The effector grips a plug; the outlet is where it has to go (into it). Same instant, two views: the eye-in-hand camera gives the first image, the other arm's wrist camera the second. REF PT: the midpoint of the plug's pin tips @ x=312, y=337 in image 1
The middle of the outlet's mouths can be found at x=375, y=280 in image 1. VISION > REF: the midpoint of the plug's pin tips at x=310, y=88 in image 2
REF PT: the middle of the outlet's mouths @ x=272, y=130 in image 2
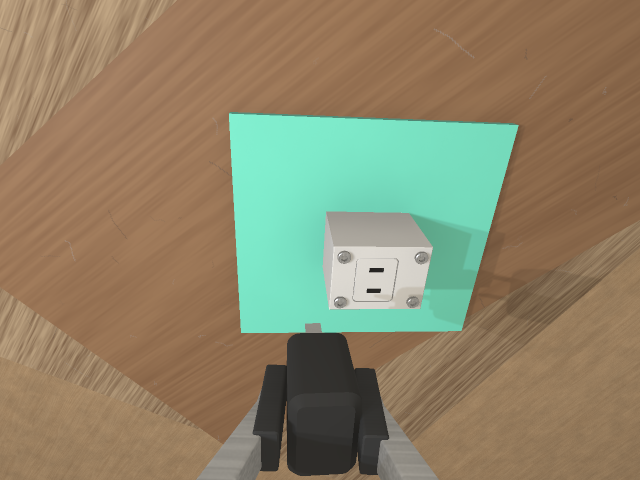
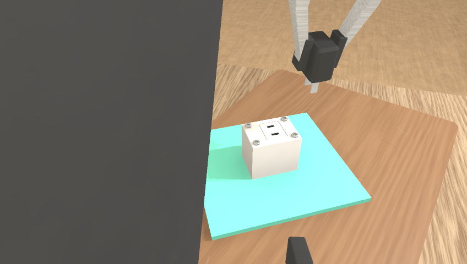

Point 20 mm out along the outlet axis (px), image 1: x=383, y=303
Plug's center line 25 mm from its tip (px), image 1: x=317, y=379
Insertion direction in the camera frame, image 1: [-0.07, -0.46, 0.89]
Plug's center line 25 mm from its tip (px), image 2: x=315, y=66
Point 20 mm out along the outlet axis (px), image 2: x=274, y=114
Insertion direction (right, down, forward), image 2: [0.02, 0.77, 0.64]
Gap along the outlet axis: 42 mm
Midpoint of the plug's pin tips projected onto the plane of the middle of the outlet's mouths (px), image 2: x=304, y=123
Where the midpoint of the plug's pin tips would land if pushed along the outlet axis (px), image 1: x=307, y=280
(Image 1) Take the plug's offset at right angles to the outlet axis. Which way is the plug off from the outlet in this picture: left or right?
left
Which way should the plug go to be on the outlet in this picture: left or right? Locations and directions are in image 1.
right
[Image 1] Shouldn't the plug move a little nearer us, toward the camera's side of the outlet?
No
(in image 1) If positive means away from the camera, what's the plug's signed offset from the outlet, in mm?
-9 mm
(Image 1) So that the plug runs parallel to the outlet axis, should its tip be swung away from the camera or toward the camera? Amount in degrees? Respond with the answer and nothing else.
Toward, 5 degrees
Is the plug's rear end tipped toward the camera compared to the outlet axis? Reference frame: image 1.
Yes
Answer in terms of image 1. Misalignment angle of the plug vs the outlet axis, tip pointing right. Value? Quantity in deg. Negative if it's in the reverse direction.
-2
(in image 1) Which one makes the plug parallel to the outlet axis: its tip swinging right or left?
Right
